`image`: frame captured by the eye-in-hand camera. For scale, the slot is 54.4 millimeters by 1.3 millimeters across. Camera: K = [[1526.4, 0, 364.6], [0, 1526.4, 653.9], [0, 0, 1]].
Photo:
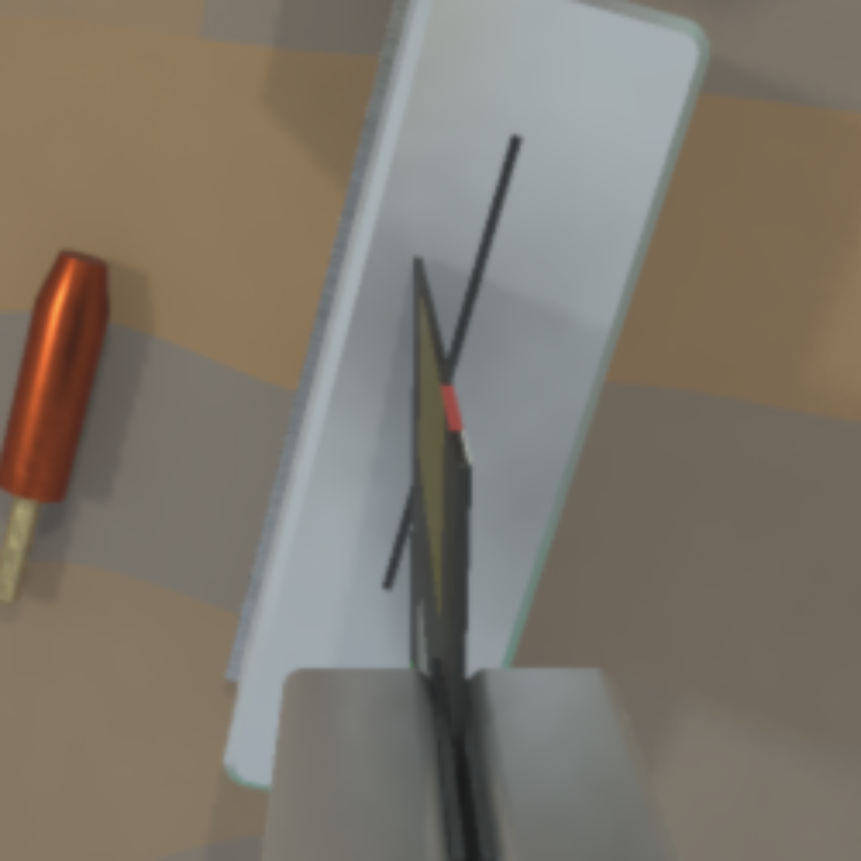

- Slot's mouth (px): [448, 375]
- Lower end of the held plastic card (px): [414, 490]
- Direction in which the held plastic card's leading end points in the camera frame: [0.00, -0.38, 0.92]
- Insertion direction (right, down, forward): [0.00, -0.38, 0.92]
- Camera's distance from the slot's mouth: 17.9 cm
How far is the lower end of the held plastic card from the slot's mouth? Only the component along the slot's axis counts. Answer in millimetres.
Hard to tell from nearly end-on: probably 0 to 16 mm. A look from the side would help.
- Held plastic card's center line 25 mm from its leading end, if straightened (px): [422, 560]
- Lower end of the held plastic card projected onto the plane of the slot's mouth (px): [414, 486]
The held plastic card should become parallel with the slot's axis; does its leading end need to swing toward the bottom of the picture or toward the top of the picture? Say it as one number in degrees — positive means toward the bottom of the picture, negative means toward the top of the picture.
0
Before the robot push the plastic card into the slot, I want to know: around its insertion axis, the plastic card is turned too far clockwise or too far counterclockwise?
Too far counterclockwise
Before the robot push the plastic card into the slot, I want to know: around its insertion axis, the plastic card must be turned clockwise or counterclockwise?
Clockwise
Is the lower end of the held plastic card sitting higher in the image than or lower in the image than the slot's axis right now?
Lower
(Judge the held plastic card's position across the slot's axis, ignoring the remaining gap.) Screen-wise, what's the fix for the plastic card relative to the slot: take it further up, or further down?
Take it further up on the screen.
